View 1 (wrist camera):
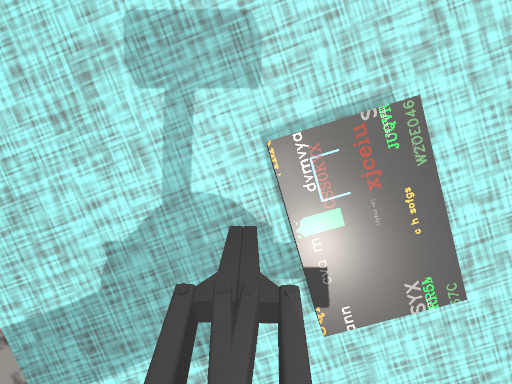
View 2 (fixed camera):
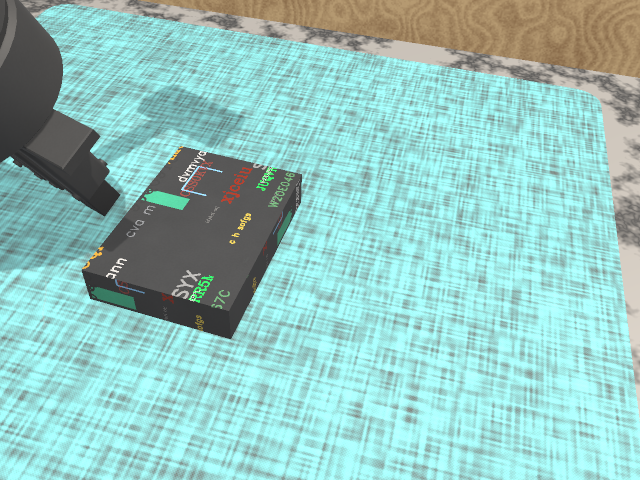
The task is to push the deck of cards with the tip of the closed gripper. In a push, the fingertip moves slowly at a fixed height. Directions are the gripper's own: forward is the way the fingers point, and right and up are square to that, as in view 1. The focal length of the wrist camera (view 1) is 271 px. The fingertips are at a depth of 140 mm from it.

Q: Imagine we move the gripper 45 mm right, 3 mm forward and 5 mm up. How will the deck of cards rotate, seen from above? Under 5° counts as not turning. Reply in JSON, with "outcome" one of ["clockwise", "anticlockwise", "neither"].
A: {"outcome": "neither"}
